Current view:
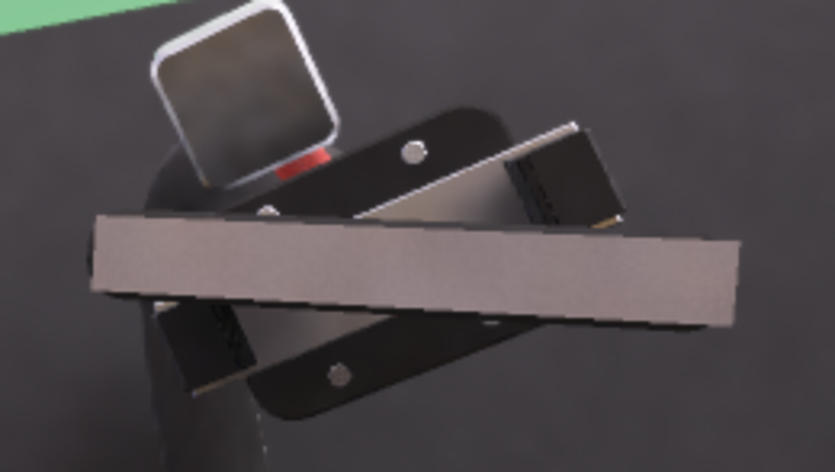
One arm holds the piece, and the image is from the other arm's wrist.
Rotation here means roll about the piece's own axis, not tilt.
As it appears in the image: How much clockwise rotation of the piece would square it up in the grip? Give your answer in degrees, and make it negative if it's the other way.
-27

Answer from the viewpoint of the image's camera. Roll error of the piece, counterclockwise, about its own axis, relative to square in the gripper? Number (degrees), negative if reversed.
-27
